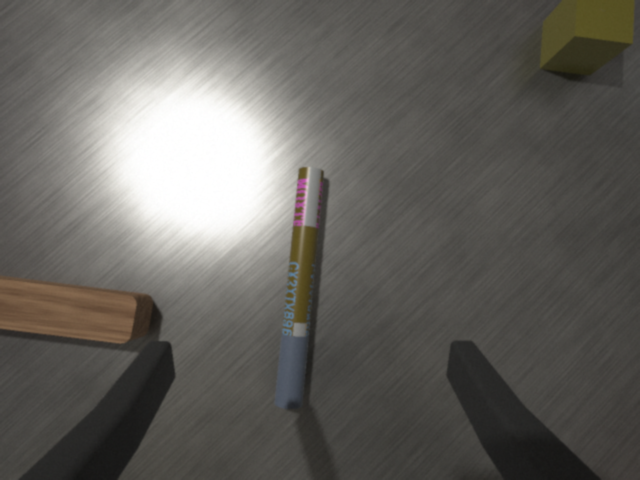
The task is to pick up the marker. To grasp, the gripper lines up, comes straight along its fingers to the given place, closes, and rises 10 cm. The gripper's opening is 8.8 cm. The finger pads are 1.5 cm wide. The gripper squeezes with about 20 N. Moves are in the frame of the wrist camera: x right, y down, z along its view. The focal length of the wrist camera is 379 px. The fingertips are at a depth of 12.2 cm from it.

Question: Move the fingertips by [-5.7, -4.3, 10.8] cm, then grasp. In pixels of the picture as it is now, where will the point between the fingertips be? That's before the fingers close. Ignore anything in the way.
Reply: [221, 232]

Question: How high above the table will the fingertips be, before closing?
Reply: 0.9 cm

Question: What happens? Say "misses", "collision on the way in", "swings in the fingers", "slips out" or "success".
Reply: collision on the way in
